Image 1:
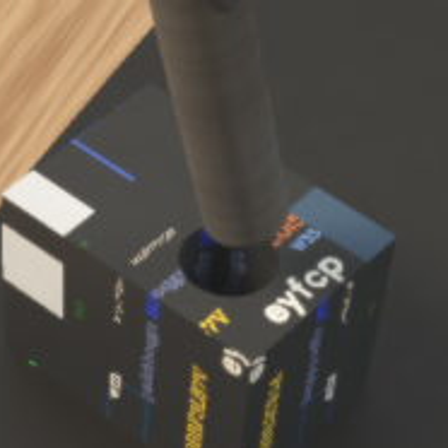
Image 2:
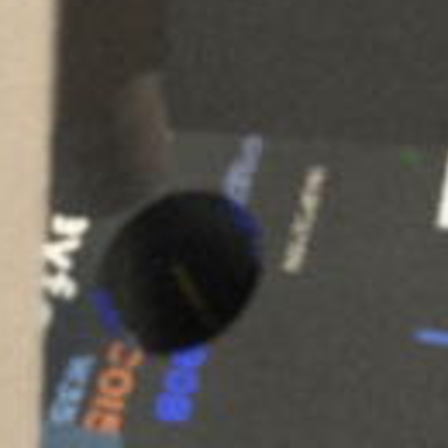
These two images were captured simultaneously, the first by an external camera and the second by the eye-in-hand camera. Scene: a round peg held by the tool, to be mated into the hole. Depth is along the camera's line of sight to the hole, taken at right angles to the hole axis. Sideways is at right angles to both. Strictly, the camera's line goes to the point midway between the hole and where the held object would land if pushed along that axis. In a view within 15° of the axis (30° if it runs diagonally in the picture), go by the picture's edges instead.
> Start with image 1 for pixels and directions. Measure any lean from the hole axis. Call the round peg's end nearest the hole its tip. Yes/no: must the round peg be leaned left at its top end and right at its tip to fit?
no

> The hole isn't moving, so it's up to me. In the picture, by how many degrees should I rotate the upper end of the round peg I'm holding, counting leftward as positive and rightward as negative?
-12.9°

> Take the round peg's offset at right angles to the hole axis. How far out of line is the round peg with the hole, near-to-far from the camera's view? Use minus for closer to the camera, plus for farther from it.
-2.9 mm

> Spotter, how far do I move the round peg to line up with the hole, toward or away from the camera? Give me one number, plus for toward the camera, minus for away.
-2.9 mm

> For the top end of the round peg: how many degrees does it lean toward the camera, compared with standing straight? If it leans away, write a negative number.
+4.3°

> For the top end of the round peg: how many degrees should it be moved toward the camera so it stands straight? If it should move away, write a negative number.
-4.3°
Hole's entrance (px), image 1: (228, 259)
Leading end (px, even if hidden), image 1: (247, 220)
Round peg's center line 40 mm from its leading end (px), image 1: (209, 47)
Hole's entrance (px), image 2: (178, 268)
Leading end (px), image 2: (99, 174)
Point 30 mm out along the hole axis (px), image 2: (57, 68)
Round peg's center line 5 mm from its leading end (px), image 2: (89, 134)
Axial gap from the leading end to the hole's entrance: 12.9 mm
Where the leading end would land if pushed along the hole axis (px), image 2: (149, 255)
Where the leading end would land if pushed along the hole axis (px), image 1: (241, 273)

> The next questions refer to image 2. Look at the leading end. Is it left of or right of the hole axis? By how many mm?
Left, 1.8 mm
